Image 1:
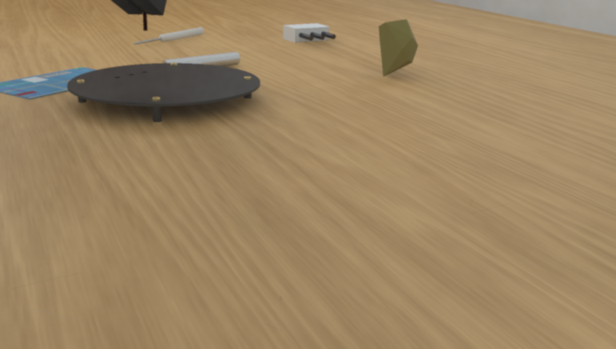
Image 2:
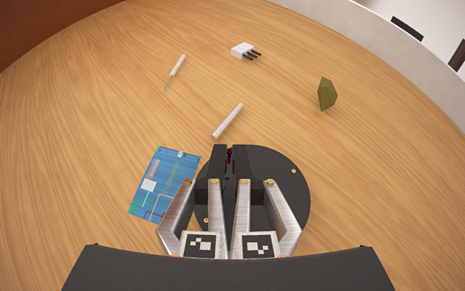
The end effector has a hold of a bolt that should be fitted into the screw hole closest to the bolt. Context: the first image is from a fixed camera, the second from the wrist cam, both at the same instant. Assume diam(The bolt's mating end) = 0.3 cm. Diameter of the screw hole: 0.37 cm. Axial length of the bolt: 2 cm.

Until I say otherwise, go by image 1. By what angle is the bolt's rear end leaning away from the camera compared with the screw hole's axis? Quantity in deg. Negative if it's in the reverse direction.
0
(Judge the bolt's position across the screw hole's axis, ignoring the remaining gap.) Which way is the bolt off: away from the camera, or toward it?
away
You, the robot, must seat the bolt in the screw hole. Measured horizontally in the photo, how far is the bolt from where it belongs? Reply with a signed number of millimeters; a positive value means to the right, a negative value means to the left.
+2 mm
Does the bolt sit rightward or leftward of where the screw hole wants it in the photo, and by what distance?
Rightward, 2 mm
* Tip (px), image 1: (145, 30)
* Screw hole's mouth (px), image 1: (144, 72)
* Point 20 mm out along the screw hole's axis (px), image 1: (143, 41)
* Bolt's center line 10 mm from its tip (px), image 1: (144, 14)
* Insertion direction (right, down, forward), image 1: [-0.02, 0.94, 0.33]
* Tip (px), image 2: (228, 162)
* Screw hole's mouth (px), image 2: (227, 178)
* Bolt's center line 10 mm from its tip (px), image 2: (229, 157)
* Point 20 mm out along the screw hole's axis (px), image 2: (227, 169)
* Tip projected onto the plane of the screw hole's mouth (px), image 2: (227, 176)
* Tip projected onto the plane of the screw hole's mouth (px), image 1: (147, 71)
